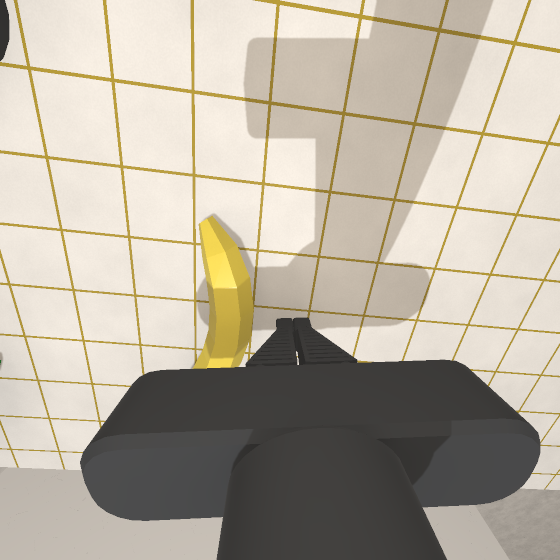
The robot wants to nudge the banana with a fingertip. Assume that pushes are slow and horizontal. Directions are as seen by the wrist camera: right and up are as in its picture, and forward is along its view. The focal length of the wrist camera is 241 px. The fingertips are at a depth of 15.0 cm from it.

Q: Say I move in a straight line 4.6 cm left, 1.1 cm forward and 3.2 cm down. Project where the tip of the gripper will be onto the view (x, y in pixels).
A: (223, 372)

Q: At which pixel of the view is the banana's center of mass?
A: (220, 331)

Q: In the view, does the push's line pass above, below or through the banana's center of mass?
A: Below it

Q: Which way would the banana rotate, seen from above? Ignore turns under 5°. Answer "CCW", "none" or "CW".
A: CW
